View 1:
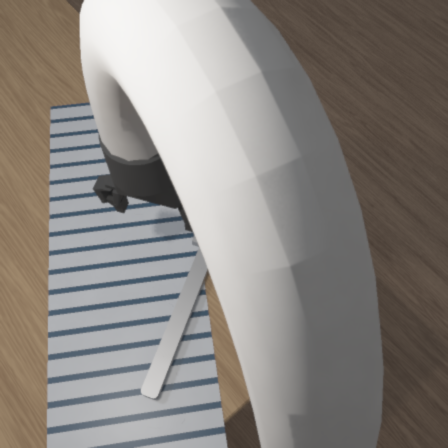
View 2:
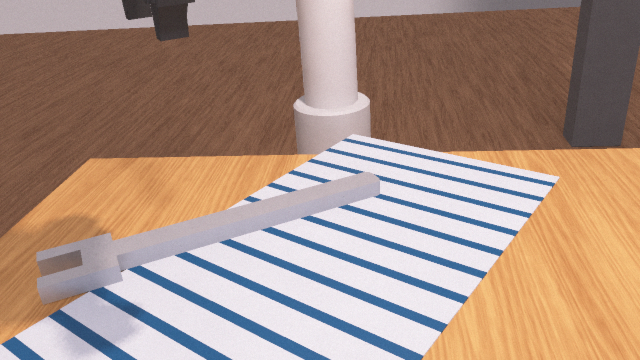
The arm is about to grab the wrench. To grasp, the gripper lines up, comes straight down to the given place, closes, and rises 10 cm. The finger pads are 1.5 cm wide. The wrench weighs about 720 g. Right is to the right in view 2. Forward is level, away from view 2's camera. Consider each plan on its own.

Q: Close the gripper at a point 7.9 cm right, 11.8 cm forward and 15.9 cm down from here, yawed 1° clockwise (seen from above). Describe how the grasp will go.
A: A finger hits the wrench on the way in.

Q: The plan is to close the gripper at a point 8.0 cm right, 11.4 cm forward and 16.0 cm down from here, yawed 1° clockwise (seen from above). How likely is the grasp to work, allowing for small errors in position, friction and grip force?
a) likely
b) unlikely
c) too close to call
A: b

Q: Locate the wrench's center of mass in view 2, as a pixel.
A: (210, 228)

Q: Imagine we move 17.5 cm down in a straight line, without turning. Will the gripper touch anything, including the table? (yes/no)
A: yes

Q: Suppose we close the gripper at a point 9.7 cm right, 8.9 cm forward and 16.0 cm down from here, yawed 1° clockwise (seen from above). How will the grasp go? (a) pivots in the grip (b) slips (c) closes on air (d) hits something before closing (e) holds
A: a

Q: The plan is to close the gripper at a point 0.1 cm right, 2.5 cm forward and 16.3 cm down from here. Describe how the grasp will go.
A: It's held firmly, and lifts cleanly.

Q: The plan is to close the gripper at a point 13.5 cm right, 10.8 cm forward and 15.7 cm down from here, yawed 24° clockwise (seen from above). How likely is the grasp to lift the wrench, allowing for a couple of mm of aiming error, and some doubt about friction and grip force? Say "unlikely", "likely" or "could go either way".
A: unlikely

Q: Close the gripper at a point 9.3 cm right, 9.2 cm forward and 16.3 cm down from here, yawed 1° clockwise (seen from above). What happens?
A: It swings in the fingers, since they grip too far from its center of mass.

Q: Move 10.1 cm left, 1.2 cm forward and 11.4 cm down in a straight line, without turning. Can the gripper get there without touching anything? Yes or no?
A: Yes

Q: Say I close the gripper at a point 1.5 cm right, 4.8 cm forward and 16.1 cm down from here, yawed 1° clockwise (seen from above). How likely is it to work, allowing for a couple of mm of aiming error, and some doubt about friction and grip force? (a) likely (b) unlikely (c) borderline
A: a

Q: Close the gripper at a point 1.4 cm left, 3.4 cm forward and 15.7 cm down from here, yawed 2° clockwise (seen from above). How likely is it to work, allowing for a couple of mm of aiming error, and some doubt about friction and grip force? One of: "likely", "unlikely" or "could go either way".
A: could go either way

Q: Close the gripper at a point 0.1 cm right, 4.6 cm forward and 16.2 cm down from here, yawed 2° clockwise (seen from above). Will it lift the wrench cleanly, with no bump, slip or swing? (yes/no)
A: yes
